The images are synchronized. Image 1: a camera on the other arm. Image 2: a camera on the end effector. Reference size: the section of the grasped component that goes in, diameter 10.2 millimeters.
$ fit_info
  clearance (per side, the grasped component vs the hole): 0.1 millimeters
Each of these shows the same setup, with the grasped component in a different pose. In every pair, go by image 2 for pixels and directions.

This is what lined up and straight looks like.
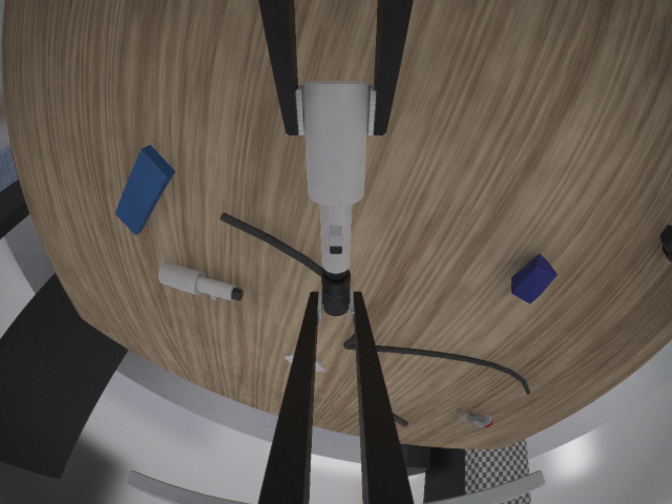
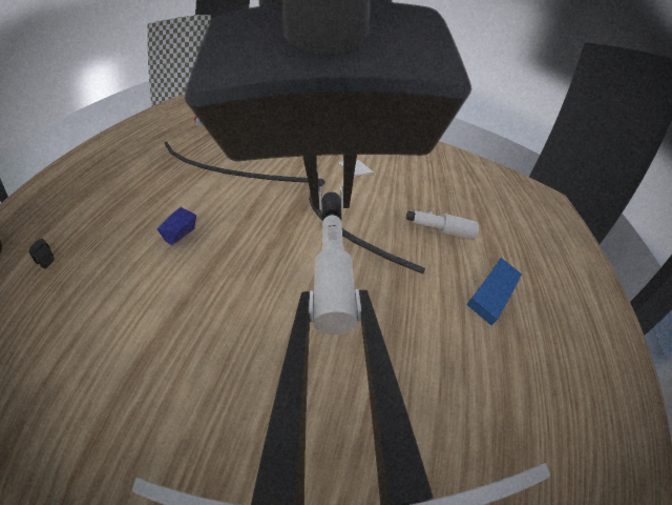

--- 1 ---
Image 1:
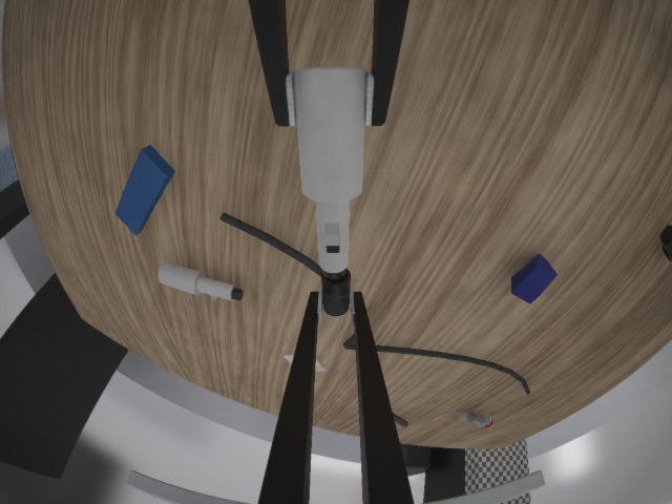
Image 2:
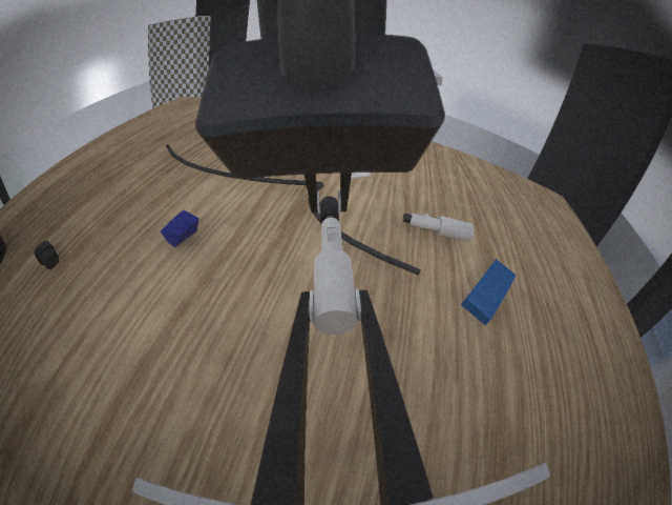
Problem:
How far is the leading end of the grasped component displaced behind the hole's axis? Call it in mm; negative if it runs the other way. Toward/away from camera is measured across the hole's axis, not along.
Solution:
-4.7
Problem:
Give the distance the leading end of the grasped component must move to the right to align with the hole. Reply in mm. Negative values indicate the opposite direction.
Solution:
-0.8
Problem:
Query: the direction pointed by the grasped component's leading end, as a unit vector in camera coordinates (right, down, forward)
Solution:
[-0.04, -0.67, 0.74]

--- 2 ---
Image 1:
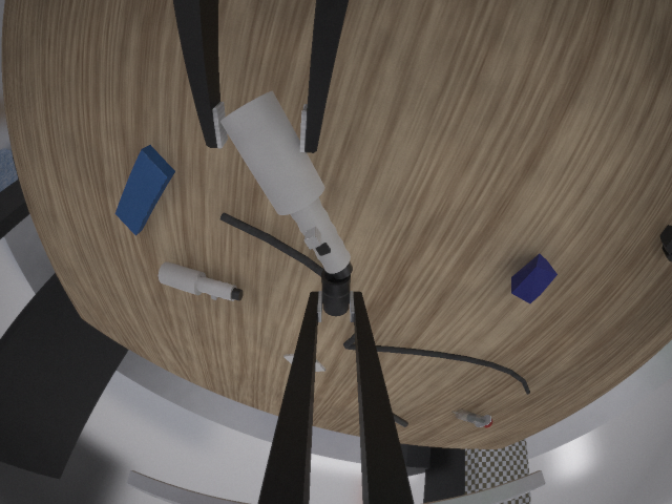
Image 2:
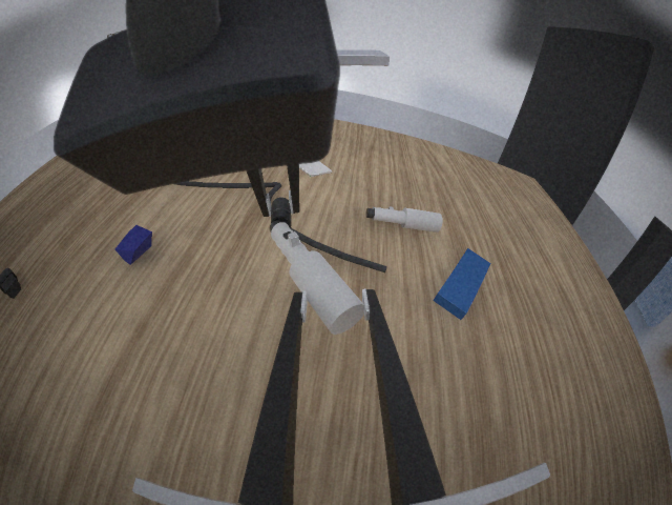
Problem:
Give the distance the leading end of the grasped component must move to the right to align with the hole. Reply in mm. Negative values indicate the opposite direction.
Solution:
+3.5
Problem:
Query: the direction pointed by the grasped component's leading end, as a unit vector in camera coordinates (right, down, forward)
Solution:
[-0.55, -0.60, 0.57]

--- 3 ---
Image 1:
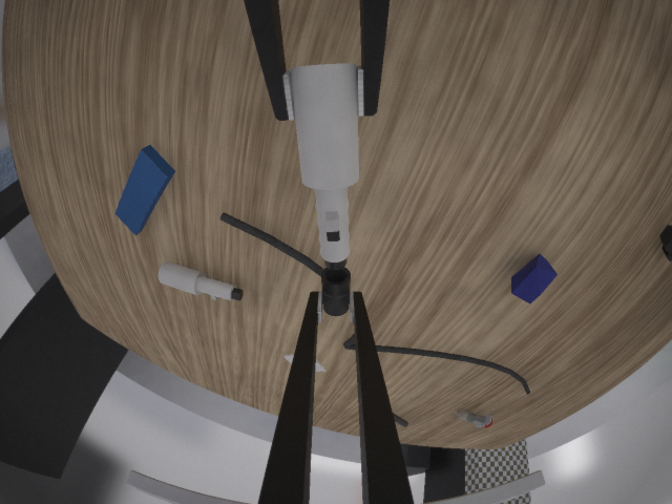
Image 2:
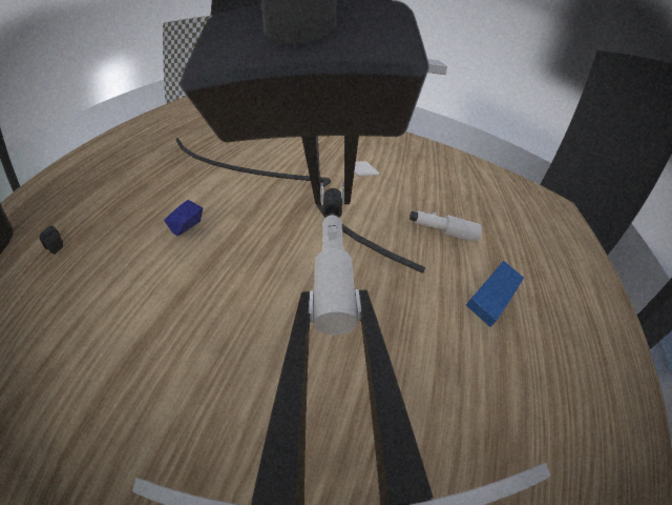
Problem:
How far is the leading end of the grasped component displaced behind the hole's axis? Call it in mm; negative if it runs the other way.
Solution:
0.0
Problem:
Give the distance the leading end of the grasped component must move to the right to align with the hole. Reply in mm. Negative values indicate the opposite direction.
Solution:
-0.1
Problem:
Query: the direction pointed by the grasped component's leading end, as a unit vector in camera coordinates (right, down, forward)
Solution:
[-0.03, -0.70, 0.72]
